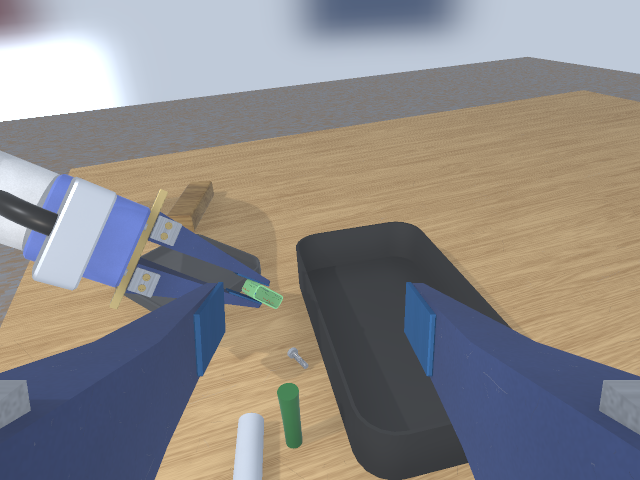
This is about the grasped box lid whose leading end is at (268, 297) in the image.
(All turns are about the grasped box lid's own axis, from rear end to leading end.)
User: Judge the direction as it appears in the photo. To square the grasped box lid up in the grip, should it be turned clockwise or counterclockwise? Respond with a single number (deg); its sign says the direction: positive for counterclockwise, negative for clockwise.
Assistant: 7
